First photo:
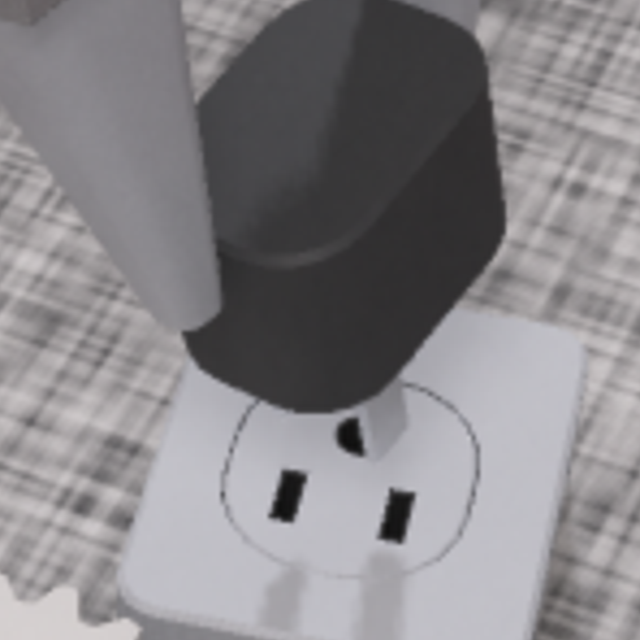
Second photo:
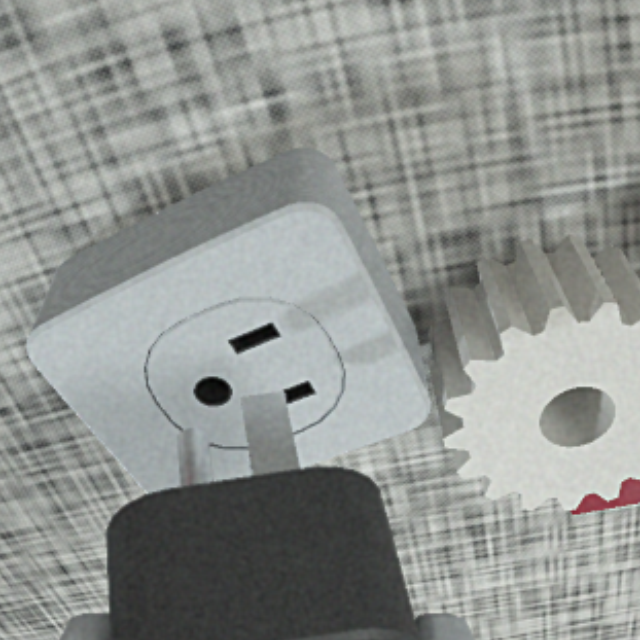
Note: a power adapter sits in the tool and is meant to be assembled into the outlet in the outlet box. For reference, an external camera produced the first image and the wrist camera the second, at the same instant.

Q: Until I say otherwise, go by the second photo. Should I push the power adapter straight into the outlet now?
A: No. Tilt the power adapter's back end 10° left and 6° toward the camera, pivoting on its tip. Twist it 23° counterclockwise, as seen from its back end. Shift the power adapter 1.5 mm right. Then slide it straight in.
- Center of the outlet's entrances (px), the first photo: (351, 472)
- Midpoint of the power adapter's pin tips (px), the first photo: (367, 391)
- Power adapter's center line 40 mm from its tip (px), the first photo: (318, 140)
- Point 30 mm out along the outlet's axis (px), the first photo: (367, 288)
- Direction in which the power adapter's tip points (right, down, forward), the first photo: [0.20, 0.56, 0.80]
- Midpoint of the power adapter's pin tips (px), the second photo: (230, 430)
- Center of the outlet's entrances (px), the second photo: (244, 378)
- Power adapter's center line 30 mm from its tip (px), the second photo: (257, 604)
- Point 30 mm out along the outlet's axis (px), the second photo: (235, 517)
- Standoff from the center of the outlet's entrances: 12.7 mm
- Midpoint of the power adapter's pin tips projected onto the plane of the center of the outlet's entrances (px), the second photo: (235, 377)
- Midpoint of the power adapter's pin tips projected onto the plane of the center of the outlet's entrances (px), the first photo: (361, 466)
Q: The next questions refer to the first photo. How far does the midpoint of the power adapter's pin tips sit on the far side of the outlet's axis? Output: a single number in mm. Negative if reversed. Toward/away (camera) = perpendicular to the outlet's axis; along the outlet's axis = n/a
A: 1.1
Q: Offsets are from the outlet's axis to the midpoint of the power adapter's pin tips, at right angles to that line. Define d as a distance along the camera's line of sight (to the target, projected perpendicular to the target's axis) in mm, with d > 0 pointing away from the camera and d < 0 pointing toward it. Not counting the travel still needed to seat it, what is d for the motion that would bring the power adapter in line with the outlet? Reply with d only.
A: -1.1
